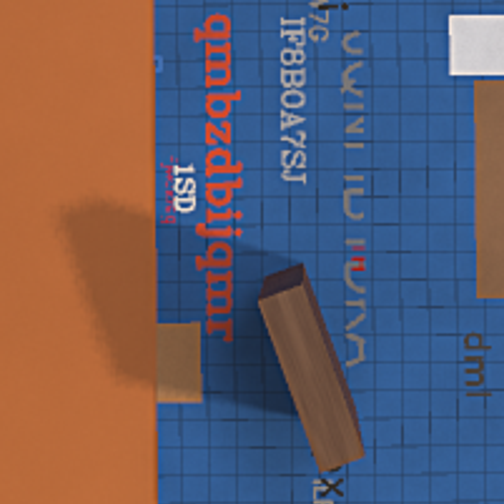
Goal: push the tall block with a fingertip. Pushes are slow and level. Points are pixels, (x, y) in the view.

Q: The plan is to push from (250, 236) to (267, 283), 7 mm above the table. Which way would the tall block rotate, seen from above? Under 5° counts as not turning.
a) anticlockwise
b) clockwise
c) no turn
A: c
